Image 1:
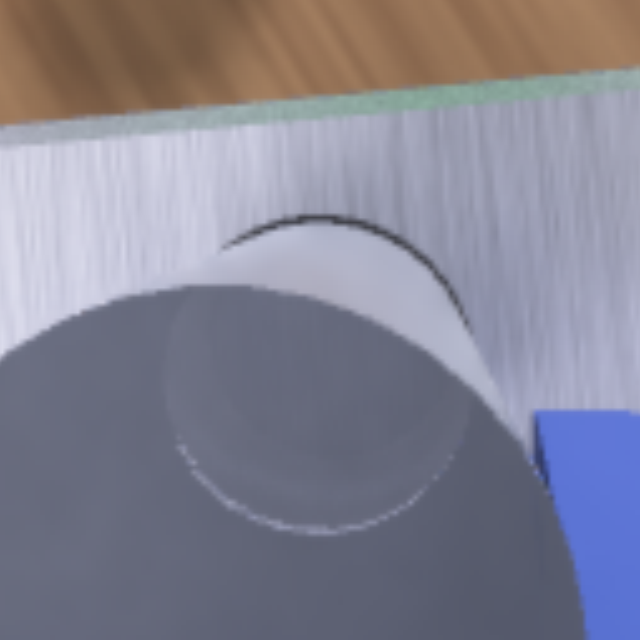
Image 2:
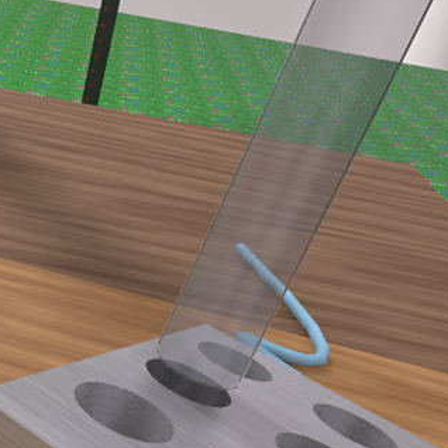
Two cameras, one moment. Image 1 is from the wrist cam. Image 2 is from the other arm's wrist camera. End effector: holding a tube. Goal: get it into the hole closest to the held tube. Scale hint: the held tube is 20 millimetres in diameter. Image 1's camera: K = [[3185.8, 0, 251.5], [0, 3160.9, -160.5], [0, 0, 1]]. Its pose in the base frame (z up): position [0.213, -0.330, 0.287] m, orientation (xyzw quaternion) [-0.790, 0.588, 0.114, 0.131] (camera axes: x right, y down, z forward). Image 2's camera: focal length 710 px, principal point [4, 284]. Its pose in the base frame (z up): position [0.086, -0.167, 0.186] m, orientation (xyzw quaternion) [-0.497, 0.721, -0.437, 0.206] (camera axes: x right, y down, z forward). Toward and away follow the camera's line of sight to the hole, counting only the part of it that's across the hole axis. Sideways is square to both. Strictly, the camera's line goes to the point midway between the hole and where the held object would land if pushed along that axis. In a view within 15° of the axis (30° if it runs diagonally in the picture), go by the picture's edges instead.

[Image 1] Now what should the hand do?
It's lined up and straight, so guide it straight in.
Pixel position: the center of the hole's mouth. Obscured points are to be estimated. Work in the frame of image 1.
[319, 370]
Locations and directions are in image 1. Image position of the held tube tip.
[318, 376]
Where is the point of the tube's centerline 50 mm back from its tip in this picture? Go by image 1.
[295, 440]
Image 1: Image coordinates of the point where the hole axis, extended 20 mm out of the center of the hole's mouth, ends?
[311, 391]
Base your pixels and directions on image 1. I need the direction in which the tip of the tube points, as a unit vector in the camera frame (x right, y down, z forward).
[0.04, 0.11, 0.99]
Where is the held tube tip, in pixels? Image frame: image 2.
[195, 368]
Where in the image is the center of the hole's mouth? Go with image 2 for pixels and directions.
[188, 381]
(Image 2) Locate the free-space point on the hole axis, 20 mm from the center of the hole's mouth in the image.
[225, 304]
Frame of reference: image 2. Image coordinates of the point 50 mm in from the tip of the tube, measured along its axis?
[295, 160]
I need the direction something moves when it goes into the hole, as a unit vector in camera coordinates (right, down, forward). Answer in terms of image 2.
[-0.33, 0.89, 0.31]
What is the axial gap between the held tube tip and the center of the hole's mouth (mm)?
3.7 mm
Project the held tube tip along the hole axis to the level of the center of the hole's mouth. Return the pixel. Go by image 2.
[188, 382]
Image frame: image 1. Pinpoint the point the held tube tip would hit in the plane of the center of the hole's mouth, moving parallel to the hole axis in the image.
[320, 373]
